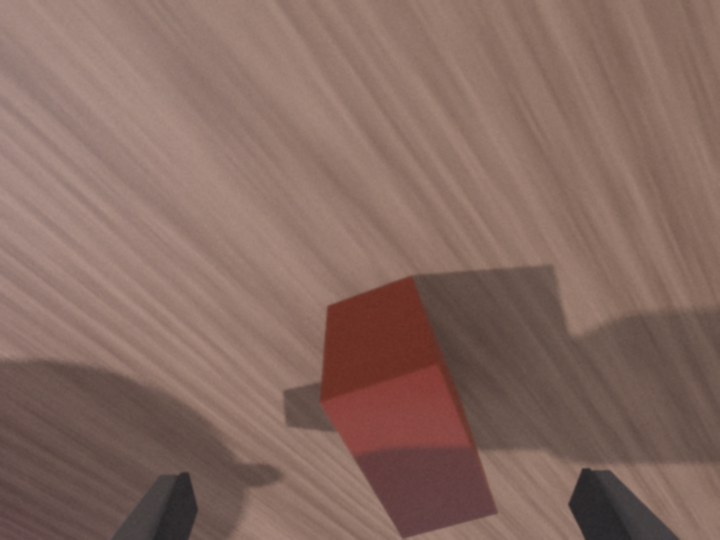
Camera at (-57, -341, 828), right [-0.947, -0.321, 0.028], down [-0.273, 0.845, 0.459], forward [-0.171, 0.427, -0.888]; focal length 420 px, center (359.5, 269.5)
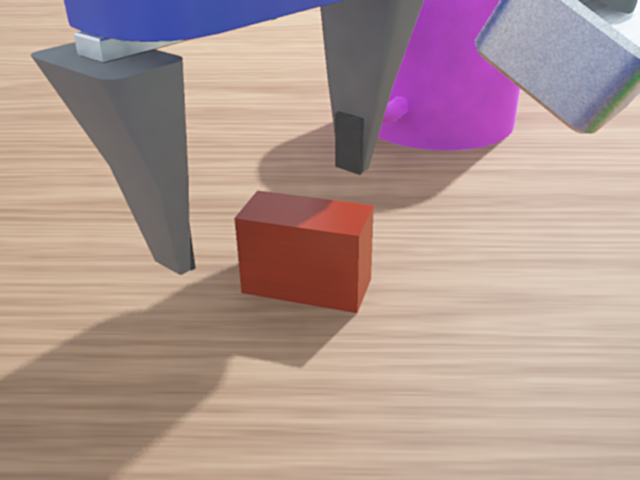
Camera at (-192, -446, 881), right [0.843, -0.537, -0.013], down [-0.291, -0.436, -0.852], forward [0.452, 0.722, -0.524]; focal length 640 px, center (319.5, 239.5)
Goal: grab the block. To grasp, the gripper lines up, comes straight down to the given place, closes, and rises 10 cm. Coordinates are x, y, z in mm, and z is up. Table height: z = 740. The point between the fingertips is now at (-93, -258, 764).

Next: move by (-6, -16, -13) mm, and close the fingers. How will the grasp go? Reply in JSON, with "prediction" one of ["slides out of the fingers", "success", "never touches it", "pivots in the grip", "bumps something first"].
{"prediction": "success"}
